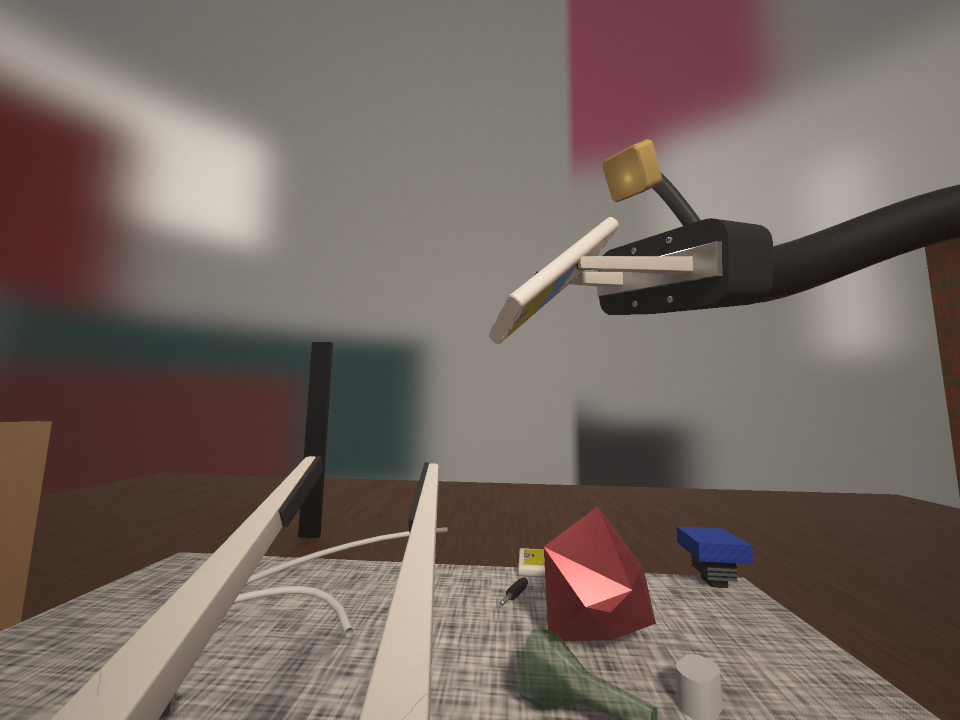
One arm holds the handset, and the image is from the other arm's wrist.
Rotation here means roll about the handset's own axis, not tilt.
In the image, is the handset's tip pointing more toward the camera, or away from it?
toward
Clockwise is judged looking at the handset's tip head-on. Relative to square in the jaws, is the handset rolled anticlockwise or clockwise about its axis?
anticlockwise
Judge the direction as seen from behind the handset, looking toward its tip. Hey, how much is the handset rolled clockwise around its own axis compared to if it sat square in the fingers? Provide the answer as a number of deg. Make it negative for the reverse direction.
27
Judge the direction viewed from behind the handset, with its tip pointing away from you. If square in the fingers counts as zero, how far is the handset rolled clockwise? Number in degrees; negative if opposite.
27
